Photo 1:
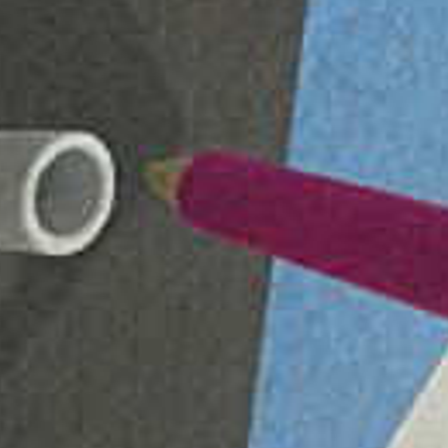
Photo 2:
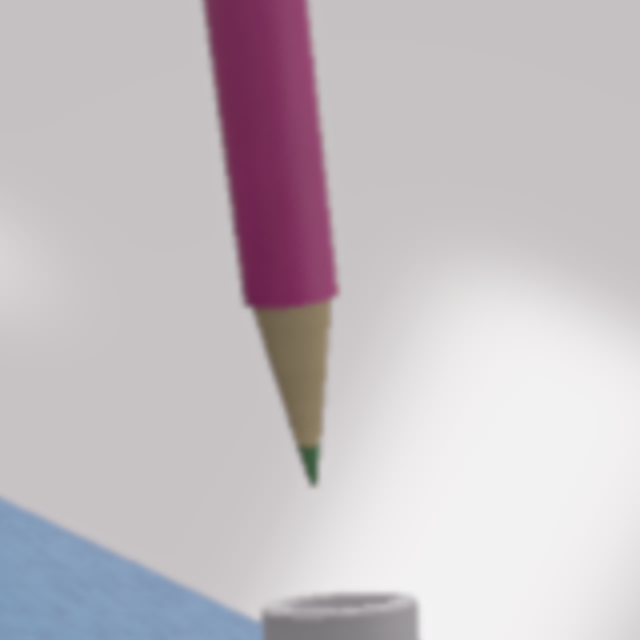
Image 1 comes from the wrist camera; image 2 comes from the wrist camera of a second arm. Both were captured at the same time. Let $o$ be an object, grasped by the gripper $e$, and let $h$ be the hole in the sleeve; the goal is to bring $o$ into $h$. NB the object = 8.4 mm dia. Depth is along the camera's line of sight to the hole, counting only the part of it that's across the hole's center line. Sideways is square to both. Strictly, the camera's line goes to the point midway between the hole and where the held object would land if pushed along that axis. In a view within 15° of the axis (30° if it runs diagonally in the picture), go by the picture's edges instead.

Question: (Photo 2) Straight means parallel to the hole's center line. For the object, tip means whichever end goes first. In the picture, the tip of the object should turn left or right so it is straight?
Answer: left
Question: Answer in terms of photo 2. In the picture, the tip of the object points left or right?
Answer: right
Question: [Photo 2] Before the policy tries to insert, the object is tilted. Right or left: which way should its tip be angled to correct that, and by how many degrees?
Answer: Left, 3 degrees
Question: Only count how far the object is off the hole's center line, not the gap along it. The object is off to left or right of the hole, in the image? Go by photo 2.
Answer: Left
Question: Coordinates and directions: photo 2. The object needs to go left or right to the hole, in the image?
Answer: Right
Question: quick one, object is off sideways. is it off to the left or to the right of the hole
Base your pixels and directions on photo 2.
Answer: to the left
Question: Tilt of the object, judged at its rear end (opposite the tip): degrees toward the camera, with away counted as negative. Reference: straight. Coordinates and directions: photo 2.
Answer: 15°
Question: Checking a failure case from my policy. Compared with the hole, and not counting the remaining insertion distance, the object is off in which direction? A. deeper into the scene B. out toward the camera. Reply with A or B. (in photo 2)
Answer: A
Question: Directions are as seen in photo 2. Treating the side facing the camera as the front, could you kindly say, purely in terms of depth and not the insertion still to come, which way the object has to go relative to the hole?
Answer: Toward the front
